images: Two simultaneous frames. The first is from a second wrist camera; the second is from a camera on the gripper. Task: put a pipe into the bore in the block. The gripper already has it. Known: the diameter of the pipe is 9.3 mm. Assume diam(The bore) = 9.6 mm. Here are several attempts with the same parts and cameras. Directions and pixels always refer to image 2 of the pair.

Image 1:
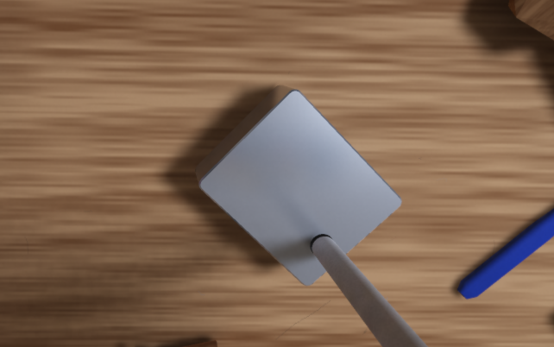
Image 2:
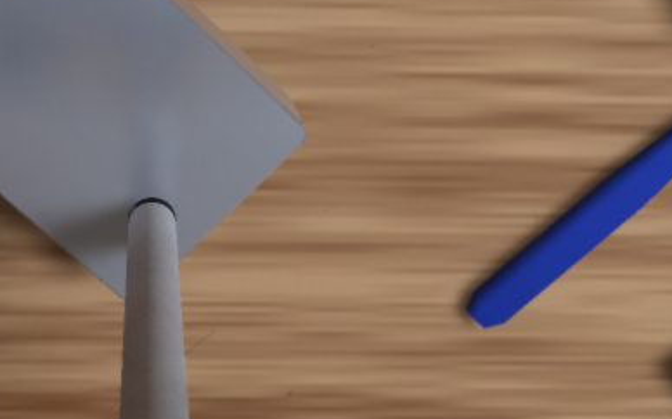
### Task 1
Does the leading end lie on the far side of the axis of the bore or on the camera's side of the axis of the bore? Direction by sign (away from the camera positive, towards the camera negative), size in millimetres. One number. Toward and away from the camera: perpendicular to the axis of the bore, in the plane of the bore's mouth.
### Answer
0.0
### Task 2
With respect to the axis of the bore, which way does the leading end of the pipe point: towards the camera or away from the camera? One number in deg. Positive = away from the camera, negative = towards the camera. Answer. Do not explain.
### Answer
0
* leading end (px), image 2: (152, 224)
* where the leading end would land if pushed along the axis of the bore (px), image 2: (152, 219)

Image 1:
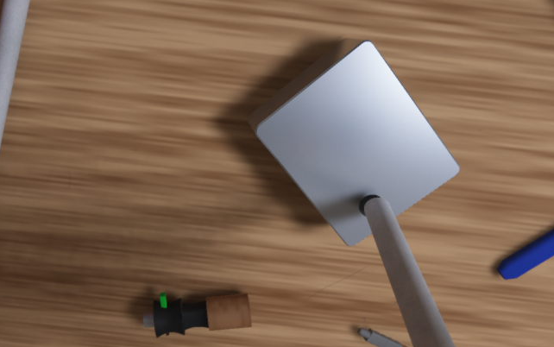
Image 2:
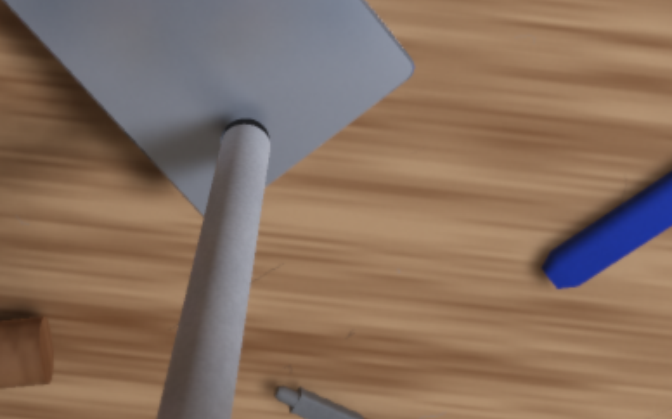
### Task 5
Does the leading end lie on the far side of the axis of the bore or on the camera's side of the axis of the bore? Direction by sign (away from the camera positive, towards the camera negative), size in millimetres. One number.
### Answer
-1.3
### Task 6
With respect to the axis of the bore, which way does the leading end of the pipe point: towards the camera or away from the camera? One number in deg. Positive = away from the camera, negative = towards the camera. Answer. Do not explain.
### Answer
-7
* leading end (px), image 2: (245, 145)
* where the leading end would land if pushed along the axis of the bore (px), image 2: (244, 134)

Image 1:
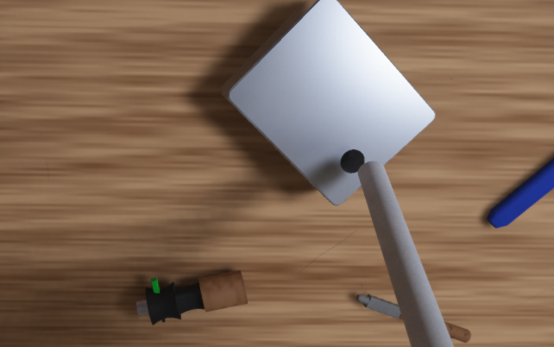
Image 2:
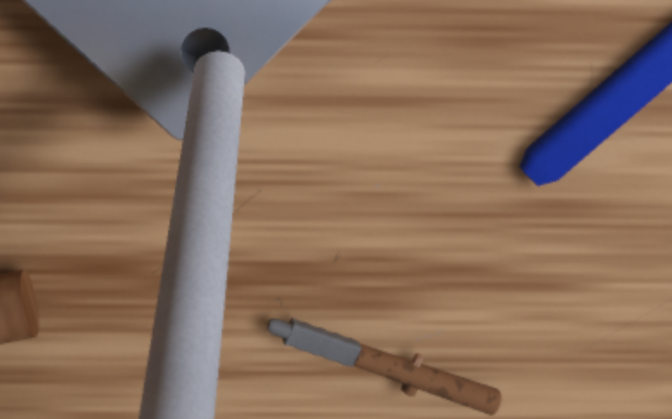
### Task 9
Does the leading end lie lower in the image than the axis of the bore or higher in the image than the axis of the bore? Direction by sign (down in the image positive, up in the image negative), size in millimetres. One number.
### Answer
+0.7
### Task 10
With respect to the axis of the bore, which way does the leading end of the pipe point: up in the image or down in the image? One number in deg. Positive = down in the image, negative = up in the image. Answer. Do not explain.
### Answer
-22
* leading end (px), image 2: (219, 72)
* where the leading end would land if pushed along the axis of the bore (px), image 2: (214, 55)

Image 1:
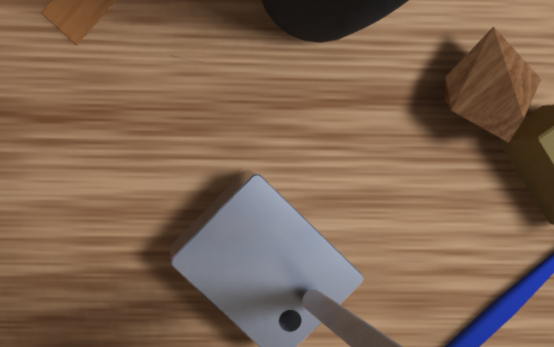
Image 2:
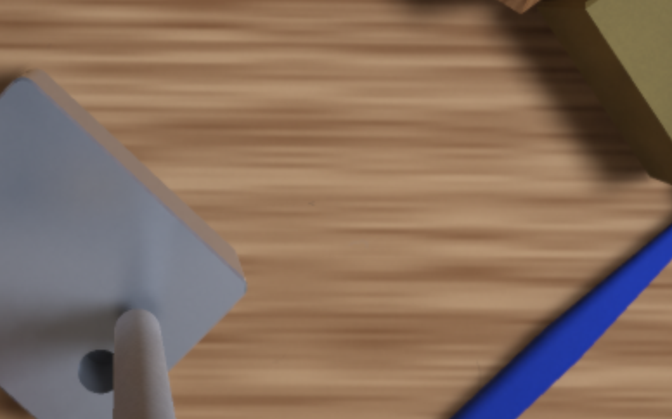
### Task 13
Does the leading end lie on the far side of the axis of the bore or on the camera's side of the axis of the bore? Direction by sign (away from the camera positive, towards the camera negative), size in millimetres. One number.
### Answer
-11.3
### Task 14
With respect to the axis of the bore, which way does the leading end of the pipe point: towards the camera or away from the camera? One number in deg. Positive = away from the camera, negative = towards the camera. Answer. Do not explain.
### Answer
+5
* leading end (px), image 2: (137, 331)
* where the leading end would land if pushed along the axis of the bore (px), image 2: (137, 321)
